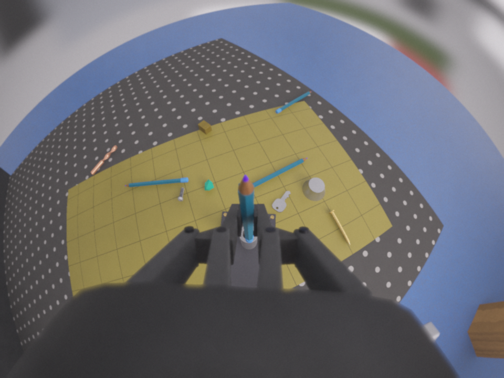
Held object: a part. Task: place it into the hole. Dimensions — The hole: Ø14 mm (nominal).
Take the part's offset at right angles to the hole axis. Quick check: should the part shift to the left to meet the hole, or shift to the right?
It should shift to the left.
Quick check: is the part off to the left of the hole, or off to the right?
It's off to the right.
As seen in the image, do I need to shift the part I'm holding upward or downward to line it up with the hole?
upward
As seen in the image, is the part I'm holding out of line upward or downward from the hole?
downward
